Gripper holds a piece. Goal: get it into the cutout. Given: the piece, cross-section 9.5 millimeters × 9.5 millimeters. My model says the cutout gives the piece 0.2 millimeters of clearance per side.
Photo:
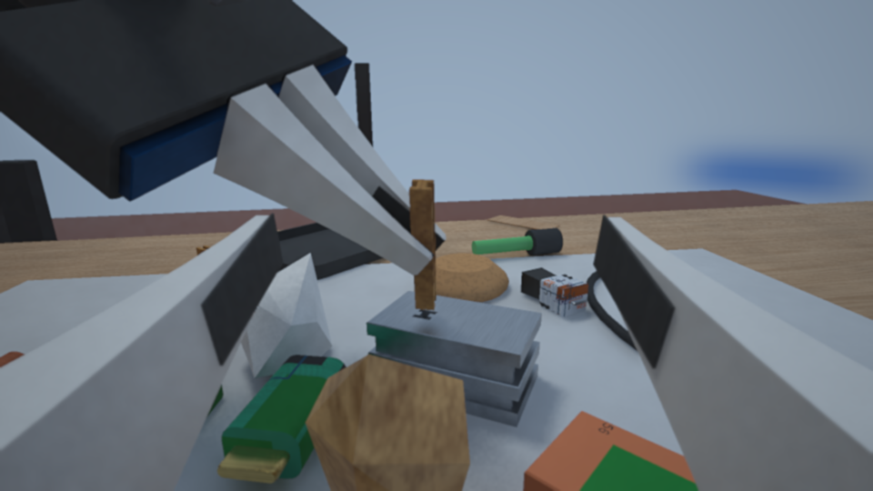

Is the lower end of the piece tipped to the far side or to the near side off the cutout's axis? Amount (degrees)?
19° to the far side

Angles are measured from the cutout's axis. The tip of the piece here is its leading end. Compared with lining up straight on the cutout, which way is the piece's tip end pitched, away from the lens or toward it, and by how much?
Away from the lens, 19°

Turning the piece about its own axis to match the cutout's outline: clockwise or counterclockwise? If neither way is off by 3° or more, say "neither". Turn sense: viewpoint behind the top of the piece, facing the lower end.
Clockwise

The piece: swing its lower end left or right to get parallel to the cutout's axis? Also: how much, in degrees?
1° left

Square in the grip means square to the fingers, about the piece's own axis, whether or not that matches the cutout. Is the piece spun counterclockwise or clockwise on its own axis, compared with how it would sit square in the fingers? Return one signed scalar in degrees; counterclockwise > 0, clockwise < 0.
+17

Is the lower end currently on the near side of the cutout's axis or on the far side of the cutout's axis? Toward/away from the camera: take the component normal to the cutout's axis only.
Near side

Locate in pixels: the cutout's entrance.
[424, 314]

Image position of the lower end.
[426, 303]

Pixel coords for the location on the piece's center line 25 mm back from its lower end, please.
[424, 264]

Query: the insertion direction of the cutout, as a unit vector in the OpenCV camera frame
[0.01, 0.96, 0.29]

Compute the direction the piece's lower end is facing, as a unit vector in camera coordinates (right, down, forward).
[0.01, 0.81, 0.58]

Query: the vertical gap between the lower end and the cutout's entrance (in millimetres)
7.2

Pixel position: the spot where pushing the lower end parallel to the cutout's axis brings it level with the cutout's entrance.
[426, 316]
